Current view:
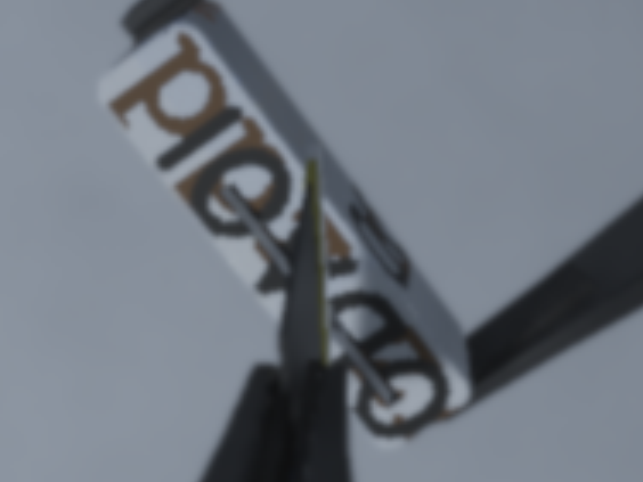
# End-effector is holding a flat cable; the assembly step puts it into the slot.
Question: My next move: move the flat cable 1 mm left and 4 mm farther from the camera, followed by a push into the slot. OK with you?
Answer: Not yet. Tilt the flat cable's tail end 5° closer to the camera, pivoting on its leading end. Turn it 34° counterclockwise, as seen from its tail end. Then make that move, and guide it straight in.
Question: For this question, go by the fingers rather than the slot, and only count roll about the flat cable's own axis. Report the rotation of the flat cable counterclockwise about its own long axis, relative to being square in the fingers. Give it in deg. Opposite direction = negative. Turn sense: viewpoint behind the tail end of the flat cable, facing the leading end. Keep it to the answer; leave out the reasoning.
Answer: 2
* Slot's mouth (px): (314, 298)
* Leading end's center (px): (322, 281)
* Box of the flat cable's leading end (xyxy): [309, 145, 334, 405]
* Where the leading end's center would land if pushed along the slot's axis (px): (325, 263)
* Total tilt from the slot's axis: 5°
